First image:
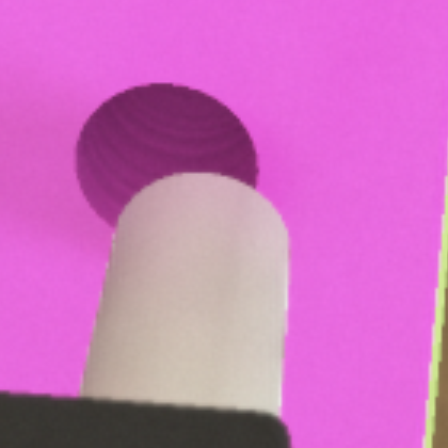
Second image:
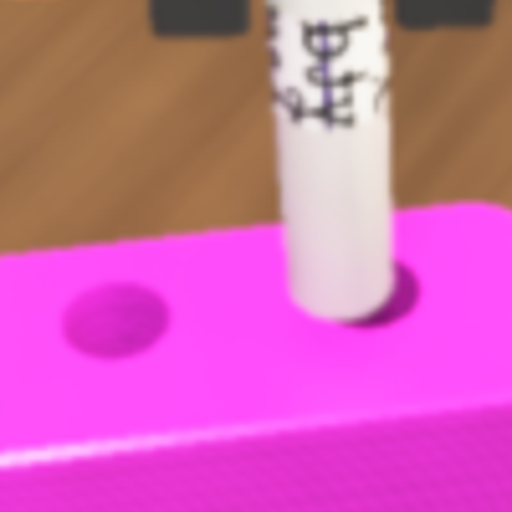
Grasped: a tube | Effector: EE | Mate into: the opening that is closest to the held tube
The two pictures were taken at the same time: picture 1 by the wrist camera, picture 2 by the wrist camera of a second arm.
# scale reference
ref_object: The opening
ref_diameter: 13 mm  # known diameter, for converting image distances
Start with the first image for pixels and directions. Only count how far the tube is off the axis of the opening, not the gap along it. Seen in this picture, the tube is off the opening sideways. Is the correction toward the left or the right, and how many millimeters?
Toward the left, 3.6 mm
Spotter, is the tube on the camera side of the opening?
No
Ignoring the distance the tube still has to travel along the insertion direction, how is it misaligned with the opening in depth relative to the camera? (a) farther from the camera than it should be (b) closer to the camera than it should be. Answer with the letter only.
a
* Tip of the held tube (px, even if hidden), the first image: (202, 241)
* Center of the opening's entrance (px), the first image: (166, 166)
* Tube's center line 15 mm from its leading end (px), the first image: (184, 369)
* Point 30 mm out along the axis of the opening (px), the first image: (107, 418)
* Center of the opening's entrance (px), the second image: (367, 290)
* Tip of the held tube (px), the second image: (340, 286)
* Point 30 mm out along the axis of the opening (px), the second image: (362, 92)
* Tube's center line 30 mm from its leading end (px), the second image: (330, 86)
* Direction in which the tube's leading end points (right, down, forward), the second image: [0.03, 0.78, 0.62]
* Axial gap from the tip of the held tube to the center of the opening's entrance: 4.1 mm
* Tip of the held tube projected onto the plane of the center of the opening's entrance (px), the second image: (341, 311)
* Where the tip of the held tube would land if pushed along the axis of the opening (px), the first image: (208, 212)
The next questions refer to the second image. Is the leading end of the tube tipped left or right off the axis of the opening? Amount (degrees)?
Right, 0.9°
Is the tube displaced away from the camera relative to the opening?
No
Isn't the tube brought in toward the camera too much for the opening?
Yes
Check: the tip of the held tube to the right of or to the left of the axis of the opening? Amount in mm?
Left, 3.0 mm
